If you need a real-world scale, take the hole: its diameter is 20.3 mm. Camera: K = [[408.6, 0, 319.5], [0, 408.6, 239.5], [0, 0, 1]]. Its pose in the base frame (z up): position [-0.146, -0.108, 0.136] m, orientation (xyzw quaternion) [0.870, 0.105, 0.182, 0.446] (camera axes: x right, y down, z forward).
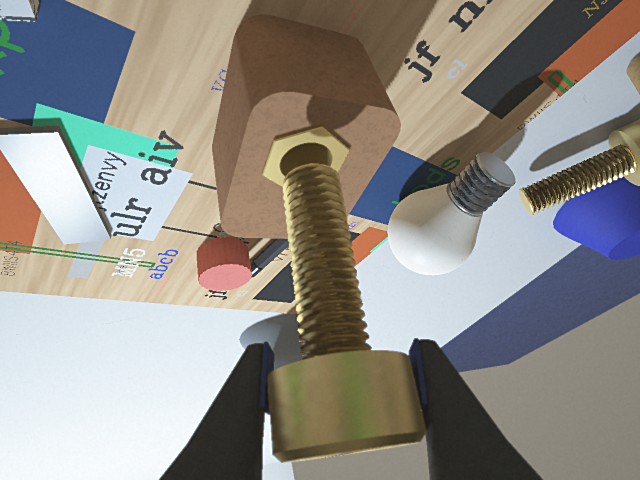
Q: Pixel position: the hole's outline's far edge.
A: (311, 180)
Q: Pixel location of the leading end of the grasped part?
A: (311, 180)
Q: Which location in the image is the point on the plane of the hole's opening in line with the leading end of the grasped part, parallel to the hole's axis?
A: (302, 150)
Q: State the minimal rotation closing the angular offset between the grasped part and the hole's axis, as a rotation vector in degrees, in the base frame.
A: [-6, 4, 0]
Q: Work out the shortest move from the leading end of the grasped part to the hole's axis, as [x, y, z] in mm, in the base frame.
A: [3.5, -5.7, 0.0]
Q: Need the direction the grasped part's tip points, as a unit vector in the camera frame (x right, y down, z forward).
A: [-0.13, -0.87, 0.48]
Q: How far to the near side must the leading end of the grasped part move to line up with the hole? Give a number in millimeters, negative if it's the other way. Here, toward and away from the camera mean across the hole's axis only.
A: -7
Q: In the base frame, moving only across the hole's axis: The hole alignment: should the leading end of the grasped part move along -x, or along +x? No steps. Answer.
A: +x
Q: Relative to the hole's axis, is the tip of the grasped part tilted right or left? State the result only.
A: right
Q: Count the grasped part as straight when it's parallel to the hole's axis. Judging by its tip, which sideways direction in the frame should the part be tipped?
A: Left
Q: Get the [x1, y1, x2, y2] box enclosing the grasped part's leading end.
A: [284, 163, 337, 196]
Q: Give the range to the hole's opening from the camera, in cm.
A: 15.6 cm
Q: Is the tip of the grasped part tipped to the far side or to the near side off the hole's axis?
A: near side
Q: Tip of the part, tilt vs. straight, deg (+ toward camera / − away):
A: 3.4°
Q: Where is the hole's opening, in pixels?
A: (306, 163)
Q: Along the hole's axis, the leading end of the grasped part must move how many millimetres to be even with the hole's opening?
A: 15 mm
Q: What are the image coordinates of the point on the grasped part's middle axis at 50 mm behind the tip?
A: (331, 322)
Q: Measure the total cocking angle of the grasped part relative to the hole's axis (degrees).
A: 7.0°
